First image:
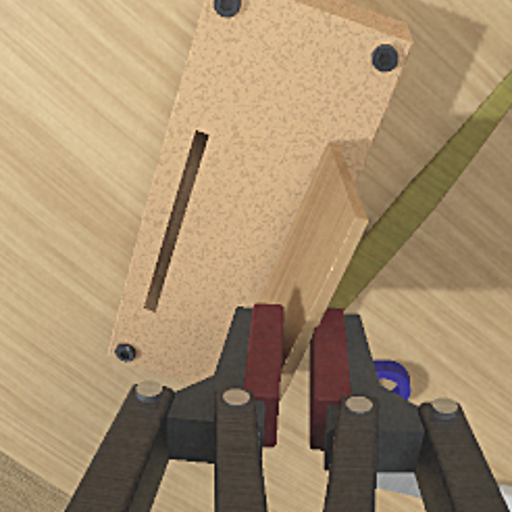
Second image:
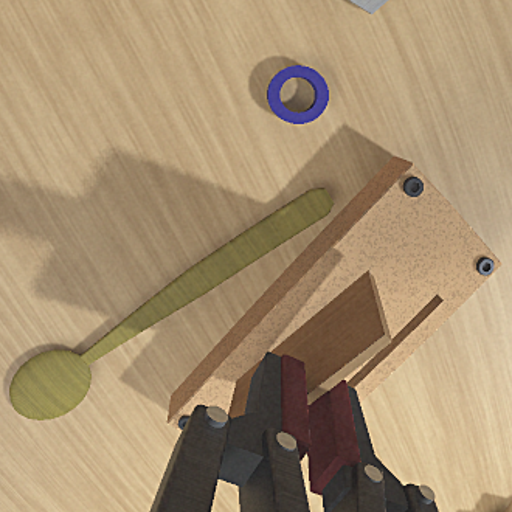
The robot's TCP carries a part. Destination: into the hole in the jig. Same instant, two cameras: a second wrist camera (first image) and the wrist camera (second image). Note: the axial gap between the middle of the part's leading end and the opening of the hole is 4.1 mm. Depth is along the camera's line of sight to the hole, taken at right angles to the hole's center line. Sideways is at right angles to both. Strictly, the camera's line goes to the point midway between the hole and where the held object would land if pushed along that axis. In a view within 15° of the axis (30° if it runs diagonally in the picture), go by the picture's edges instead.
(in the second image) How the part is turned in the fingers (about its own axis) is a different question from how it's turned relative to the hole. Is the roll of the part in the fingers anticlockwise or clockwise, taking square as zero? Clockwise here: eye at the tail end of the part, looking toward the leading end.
Clockwise
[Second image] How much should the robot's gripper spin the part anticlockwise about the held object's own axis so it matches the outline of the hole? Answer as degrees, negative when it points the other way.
3
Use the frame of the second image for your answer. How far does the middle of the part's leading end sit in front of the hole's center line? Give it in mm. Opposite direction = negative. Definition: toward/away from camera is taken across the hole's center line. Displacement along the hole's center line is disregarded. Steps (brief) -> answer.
The second image: leading end at (301, 330), hole at (379, 356)
The first image: leading end at (288, 244), hole at (173, 228)
Let g be the gap along the axis, d the offset away from the second image's camera, and s the offset to the right in the second image
s ≈ -20.8 mm
In the second image it looks -20.2 mm out along the axis: 0.53 g + 0.84 d + 0.09 s = -20.2
In the first image it looks -8.1 mm out along the axis: 0.55 g - 0.25 d + 0.79 s = -8.1
Solving: g = 4.1 mm, d = -24.4 mm
Answer: 24.4
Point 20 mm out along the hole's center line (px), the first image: (156, 269)
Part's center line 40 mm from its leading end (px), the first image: (301, 328)
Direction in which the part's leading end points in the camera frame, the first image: [-0.07, -0.26, 0.96]
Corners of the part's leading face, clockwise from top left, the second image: (236, 380), (368, 269), (374, 276), (242, 385)
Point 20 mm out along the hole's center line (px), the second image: (395, 385)
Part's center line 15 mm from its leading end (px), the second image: (300, 352)
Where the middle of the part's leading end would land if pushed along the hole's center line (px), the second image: (300, 325)
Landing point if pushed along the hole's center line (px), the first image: (290, 236)
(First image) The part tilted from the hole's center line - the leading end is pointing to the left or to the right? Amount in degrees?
Left, 6°
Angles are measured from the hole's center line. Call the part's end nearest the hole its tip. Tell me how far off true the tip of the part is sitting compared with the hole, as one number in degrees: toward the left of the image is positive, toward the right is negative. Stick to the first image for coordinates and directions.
6°
